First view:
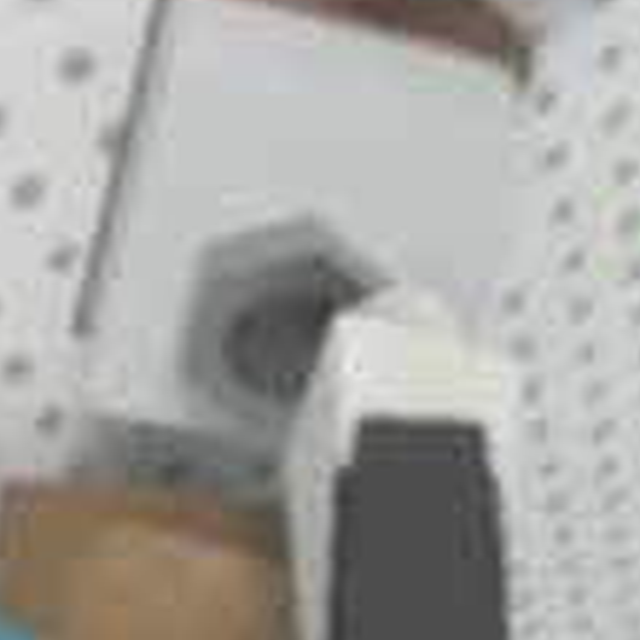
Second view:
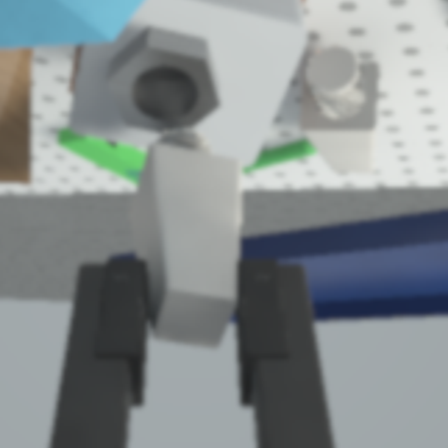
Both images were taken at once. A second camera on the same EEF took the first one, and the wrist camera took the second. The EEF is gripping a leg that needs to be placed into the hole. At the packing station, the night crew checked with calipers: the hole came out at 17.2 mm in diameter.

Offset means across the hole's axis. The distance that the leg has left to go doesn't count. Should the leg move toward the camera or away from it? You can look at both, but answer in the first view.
away

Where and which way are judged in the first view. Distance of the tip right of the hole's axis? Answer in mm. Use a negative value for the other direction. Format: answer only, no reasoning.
14.7

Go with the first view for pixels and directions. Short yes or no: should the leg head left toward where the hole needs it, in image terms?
Yes

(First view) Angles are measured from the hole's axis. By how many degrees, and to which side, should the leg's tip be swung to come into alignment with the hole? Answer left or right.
8 degrees, left

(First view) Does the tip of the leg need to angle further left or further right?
Further left

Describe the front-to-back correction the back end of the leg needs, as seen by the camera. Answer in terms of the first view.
Leaning away from the camera

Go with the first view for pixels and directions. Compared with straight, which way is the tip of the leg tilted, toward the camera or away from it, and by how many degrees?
Away from the camera, 4°
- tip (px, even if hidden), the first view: (404, 342)
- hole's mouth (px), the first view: (288, 346)
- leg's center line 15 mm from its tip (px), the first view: (403, 407)
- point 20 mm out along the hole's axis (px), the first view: (302, 439)
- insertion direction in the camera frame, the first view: [-0.13, -0.61, 0.78]
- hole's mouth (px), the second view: (164, 94)
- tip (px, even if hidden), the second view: (182, 152)
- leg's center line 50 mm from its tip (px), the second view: (191, 278)
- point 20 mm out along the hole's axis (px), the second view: (162, 145)
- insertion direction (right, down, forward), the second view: [0.00, -0.71, 0.70]
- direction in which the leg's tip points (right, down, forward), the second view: [-0.05, -0.60, 0.80]
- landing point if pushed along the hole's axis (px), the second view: (182, 136)
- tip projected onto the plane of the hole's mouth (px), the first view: (398, 315)

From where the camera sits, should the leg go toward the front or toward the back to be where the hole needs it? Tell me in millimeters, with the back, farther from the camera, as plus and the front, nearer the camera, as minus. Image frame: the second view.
-13.9 mm

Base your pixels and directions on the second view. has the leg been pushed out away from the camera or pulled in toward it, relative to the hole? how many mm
pushed out away from the camera, 13.9 mm
